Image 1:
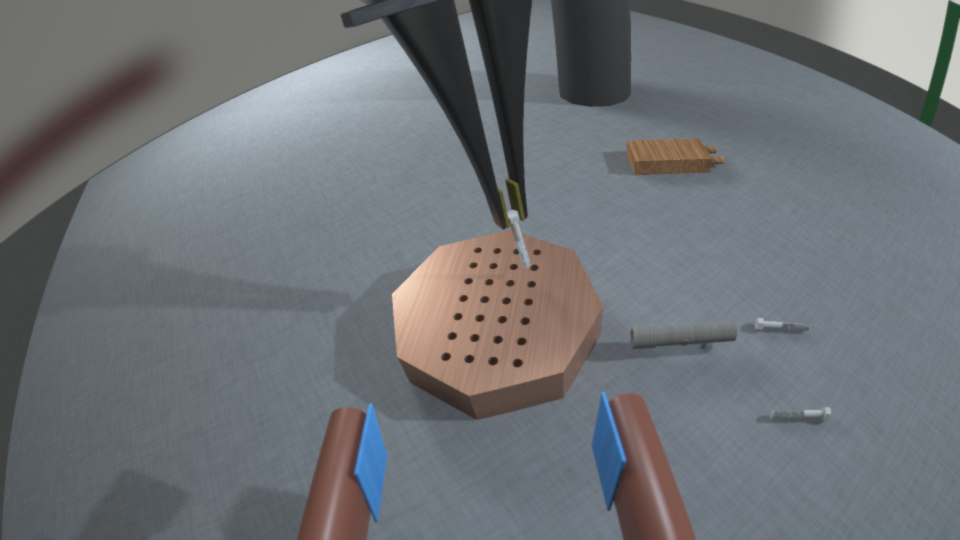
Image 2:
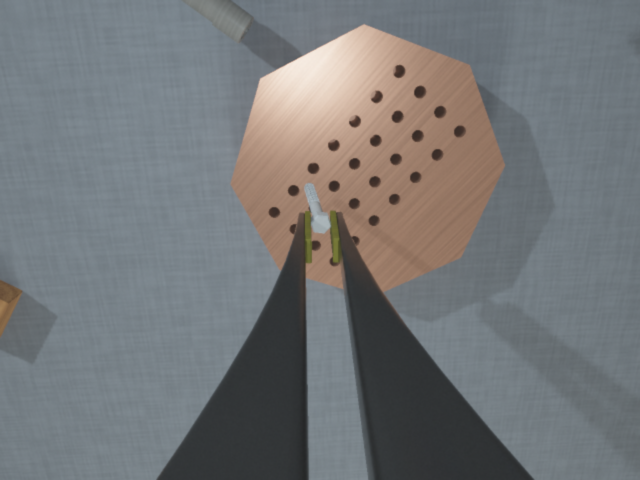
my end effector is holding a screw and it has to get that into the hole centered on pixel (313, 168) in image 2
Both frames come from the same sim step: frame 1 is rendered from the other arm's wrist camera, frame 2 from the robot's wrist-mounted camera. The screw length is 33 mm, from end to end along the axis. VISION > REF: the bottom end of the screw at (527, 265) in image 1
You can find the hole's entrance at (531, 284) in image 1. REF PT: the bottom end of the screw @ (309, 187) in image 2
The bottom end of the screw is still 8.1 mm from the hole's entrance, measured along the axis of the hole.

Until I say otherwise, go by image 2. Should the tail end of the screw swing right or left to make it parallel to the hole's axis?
Left
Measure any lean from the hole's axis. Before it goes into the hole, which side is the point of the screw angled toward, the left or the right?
It's angled toward the left.
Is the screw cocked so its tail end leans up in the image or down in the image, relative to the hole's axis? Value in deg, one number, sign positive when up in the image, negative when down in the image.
-7
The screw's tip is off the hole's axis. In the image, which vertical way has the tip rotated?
Up
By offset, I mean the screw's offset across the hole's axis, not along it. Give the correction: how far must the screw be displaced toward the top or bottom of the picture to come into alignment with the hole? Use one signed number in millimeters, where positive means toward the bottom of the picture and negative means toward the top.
-6 mm
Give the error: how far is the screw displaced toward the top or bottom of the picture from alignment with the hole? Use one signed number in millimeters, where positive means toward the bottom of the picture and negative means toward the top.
+6 mm
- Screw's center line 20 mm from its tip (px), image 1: (517, 235)
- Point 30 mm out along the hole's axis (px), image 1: (527, 239)
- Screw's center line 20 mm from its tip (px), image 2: (316, 208)
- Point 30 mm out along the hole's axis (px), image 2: (315, 187)
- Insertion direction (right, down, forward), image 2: [-0.03, -0.36, 0.93]
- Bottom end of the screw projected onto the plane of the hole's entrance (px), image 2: (308, 182)
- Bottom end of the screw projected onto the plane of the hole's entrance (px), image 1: (528, 276)
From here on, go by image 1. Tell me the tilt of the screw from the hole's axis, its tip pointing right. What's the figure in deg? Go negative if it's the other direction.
9
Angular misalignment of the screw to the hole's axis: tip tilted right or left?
Right
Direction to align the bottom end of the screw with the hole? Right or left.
Right
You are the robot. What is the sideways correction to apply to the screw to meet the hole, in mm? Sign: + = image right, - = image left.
+1 mm
